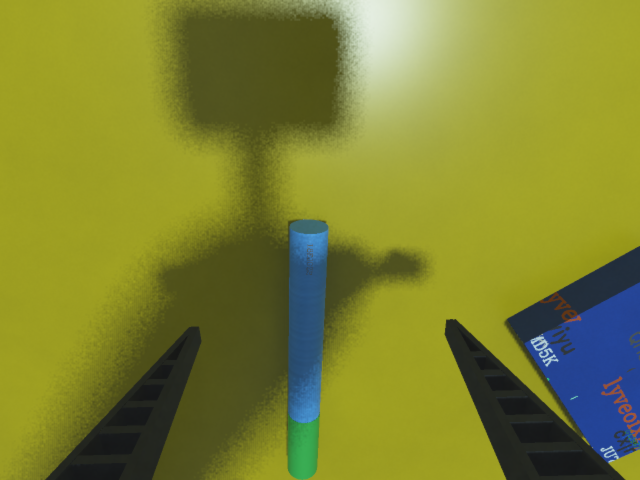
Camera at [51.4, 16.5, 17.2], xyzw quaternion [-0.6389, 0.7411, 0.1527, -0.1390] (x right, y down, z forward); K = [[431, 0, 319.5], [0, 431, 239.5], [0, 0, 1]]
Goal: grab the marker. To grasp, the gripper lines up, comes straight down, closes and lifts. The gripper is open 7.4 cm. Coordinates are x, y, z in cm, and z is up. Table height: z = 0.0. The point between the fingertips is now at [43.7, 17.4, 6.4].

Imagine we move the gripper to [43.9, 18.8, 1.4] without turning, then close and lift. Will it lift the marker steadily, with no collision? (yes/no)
no
